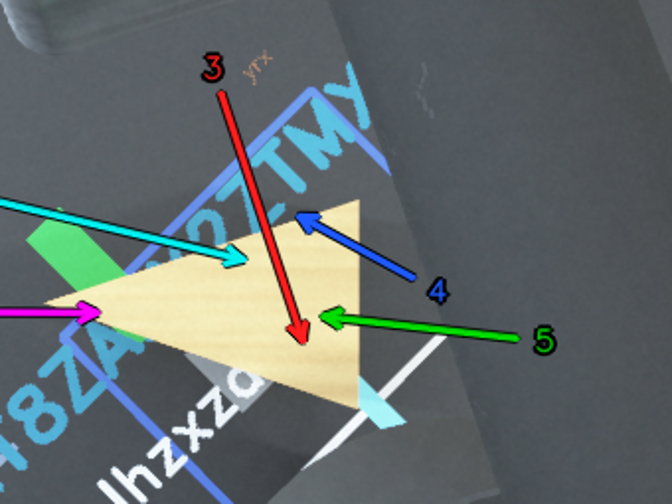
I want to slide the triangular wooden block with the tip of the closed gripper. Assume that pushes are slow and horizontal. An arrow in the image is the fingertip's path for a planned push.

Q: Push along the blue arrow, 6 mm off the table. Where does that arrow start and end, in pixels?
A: From (412, 277) to (299, 216)

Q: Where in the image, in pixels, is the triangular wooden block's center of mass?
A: (248, 303)

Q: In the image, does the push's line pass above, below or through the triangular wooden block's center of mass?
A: Above it

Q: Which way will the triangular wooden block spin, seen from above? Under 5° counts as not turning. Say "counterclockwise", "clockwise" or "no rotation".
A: counterclockwise
